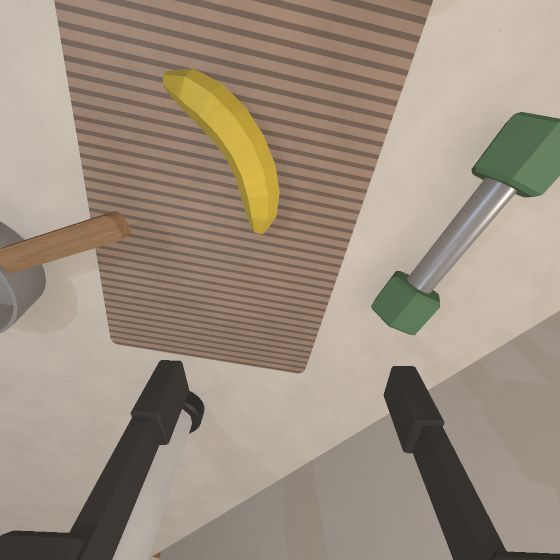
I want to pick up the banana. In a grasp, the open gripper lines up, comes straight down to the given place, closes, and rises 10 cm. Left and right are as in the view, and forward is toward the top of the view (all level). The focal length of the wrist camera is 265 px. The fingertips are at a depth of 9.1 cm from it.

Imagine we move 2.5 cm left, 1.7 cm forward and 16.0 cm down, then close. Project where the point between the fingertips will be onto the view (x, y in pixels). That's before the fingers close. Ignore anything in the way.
(258, 208)

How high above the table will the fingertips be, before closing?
2.2 cm

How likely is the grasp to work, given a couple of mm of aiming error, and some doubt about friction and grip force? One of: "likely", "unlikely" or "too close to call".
too close to call
